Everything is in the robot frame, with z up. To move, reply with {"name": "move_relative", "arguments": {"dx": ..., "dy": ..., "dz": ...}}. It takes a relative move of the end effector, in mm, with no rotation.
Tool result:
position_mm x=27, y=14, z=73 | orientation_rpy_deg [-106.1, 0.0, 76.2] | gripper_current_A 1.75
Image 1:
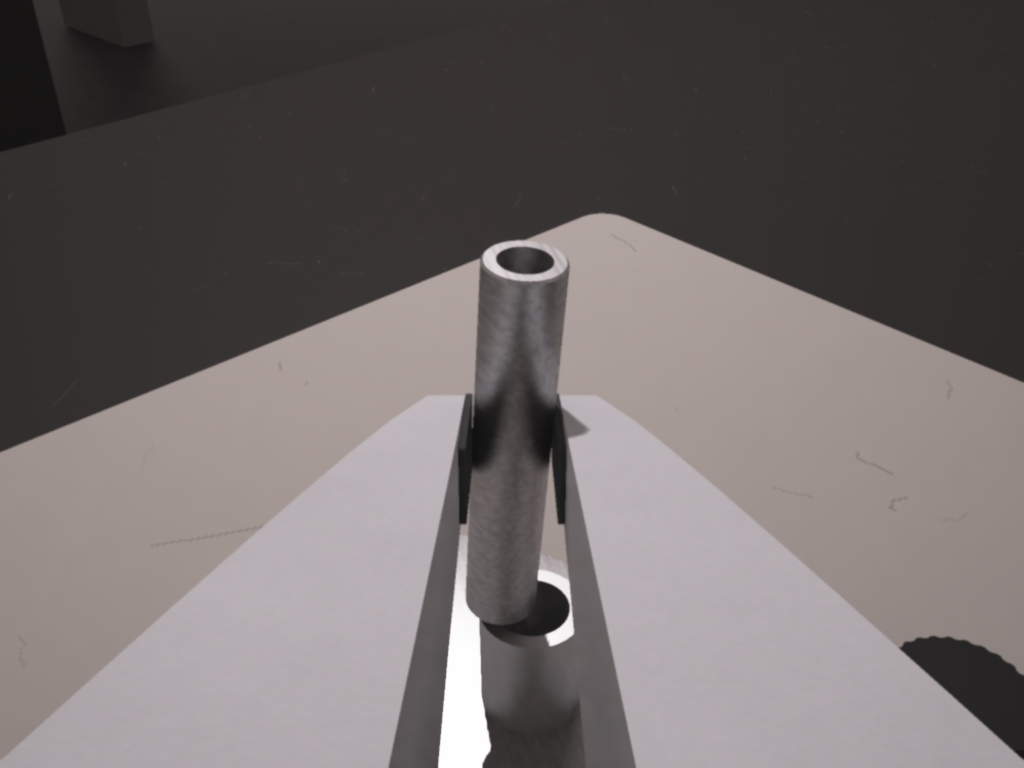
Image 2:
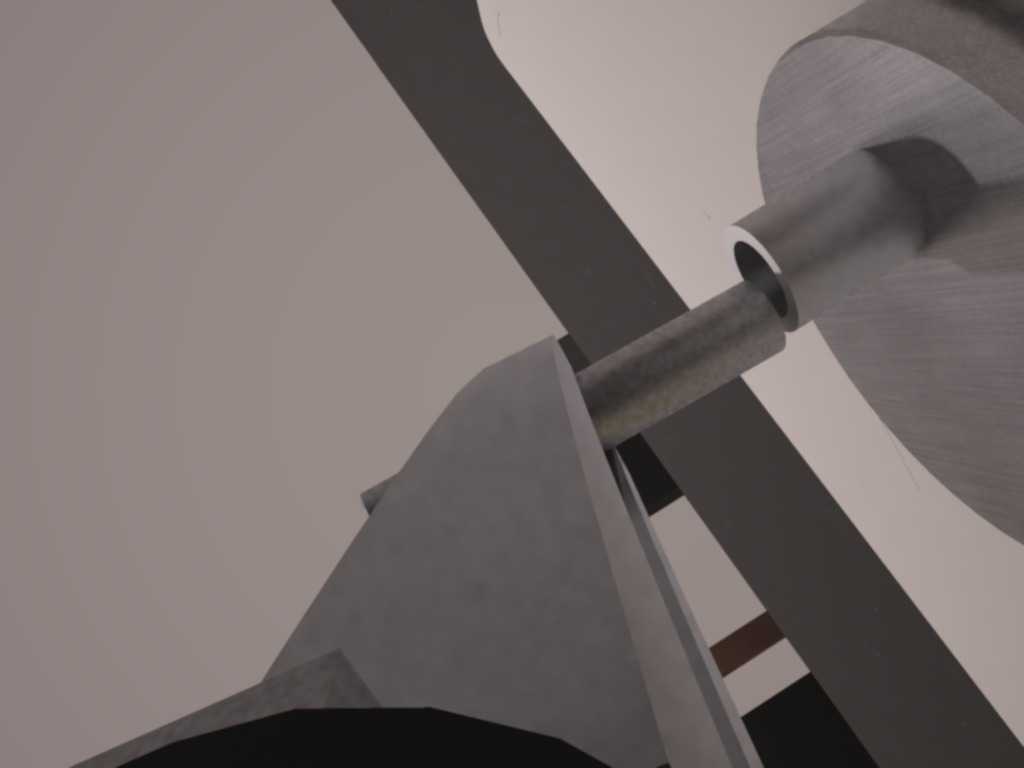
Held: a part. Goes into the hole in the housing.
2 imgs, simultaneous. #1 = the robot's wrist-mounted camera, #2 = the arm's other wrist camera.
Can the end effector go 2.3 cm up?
{"name": "move_relative", "arguments": {"dx": 0, "dy": 0, "dz": 23}}
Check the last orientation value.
[-106.1, 0.0, 76.2]
